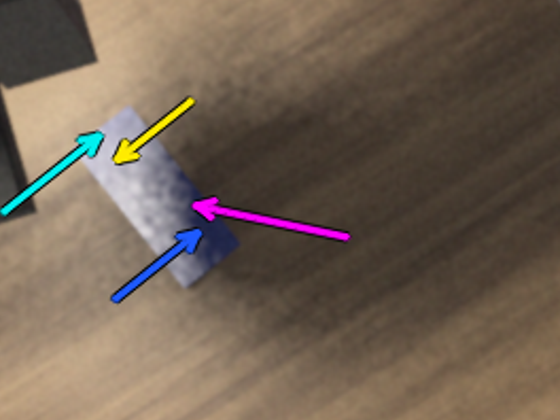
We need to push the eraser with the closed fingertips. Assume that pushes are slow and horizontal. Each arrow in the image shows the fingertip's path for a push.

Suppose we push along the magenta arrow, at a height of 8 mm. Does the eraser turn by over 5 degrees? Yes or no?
Yes
